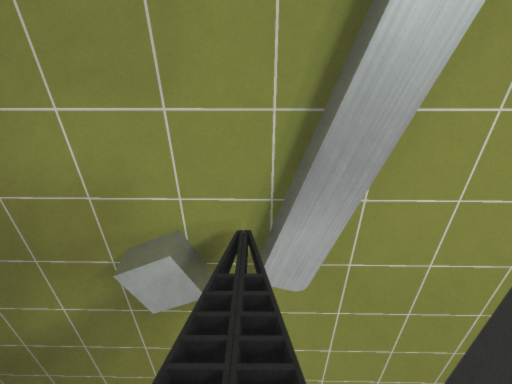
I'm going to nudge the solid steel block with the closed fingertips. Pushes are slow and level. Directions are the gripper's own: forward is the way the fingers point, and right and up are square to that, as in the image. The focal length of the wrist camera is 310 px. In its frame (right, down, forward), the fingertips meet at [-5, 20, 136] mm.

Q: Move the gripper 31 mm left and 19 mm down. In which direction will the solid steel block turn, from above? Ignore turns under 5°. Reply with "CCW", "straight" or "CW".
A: straight

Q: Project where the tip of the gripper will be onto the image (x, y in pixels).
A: [182, 267]

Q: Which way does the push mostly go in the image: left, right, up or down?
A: left

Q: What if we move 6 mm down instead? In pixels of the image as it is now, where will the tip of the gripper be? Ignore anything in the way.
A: [244, 246]
